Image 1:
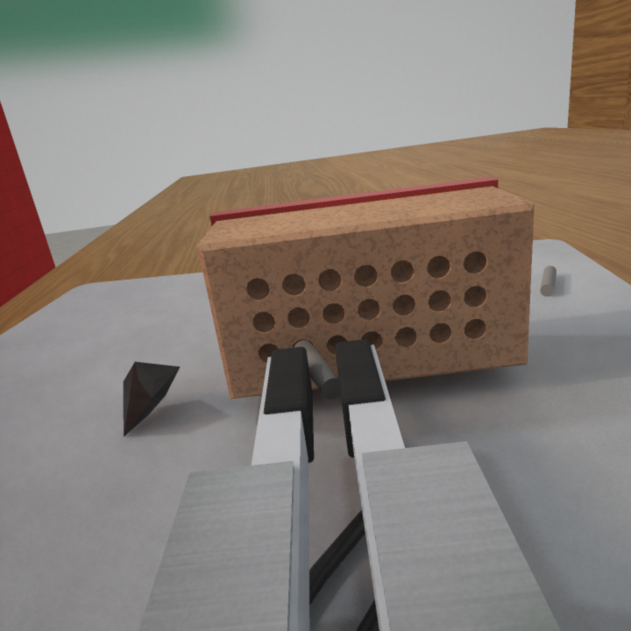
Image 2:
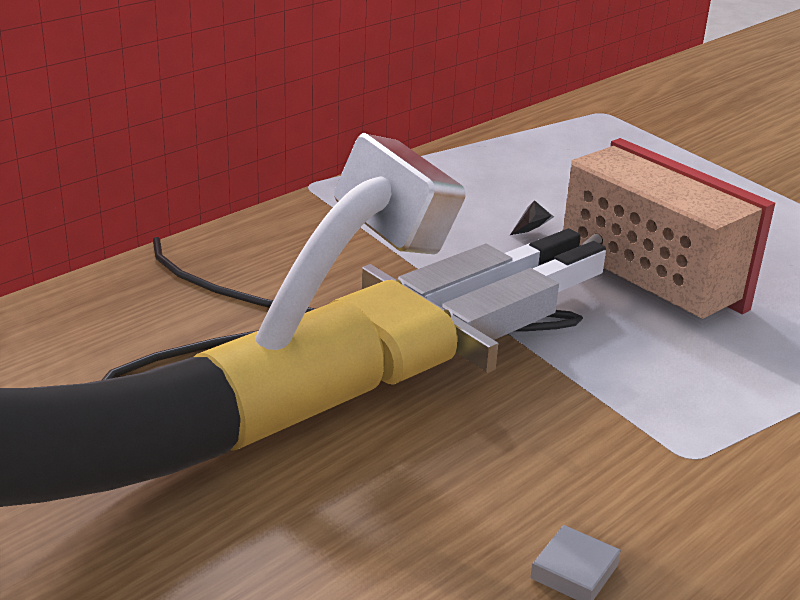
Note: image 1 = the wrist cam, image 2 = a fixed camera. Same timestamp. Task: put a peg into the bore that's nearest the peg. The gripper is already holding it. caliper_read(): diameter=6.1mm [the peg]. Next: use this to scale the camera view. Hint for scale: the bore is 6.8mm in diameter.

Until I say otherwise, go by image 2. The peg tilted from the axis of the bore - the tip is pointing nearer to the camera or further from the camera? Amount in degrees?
Hard to tell from this view: somewhere between 11° nearer and 17° further. A closer look or another angle would help.
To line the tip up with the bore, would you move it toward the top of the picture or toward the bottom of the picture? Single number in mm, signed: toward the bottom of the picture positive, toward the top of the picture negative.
1
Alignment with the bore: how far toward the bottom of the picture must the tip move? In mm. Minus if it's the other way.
1
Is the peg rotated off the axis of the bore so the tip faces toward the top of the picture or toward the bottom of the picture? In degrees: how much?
Unclear from this view: probably between 30° up and 2° up. I'd look again from closer, or from another side.
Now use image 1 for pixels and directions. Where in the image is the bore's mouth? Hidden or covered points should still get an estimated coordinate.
(303, 349)
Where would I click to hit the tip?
(303, 349)
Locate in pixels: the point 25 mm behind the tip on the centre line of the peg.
(328, 383)
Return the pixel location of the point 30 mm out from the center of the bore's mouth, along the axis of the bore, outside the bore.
(303, 400)
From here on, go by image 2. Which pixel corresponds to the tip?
(596, 239)
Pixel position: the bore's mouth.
(597, 239)
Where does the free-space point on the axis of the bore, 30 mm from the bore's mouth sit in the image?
(560, 255)
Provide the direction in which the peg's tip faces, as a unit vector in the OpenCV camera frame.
[0.54, -0.38, 0.75]
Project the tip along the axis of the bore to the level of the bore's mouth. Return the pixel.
(598, 238)
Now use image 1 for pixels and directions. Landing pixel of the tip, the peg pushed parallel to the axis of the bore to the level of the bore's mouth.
(303, 347)
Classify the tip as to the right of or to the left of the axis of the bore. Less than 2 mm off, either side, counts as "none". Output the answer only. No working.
none
